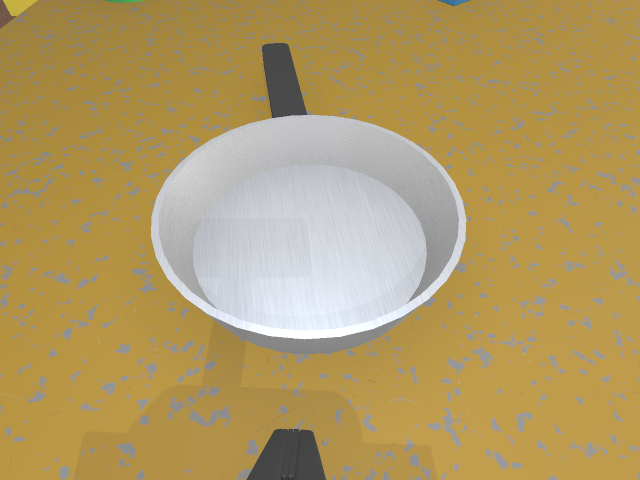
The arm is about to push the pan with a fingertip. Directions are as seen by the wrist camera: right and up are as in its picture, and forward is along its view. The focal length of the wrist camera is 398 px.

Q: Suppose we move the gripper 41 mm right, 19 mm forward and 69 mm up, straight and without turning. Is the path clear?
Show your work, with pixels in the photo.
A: Path of the gripper's tip: [293, 433] to [395, 246]
Height above the table: 13 mm to 45 mm
After 37 mm, a finger hits the pan at [338, 338].
Answer: No
